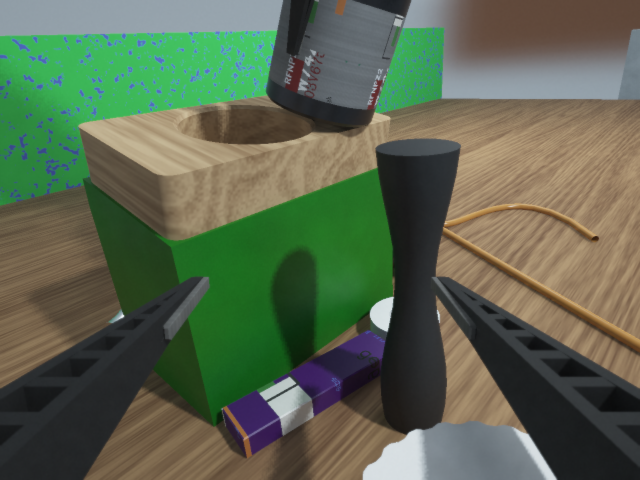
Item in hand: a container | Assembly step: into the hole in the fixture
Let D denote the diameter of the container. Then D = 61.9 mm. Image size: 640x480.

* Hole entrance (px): [246, 122]
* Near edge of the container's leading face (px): [322, 122]
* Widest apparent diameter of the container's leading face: 102 px
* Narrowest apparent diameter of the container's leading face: 23 px
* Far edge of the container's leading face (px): [315, 96]
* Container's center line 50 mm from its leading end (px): [344, 11]
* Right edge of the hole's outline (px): [311, 124]
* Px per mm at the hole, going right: 1.9
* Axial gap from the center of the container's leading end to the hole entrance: 6.0 mm
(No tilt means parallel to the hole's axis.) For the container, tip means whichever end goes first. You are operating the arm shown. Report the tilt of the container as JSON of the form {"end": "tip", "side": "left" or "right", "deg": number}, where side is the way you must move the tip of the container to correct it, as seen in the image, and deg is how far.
{"end": "tip", "side": "right", "deg": 12}
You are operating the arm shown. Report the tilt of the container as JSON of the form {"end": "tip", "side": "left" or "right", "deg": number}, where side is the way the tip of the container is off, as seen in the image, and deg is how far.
{"end": "tip", "side": "left", "deg": 12}
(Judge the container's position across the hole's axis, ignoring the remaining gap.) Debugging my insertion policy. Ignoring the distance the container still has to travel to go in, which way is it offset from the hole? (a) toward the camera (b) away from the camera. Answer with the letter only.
b
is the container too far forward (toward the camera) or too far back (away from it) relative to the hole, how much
too far back, 12.6 mm
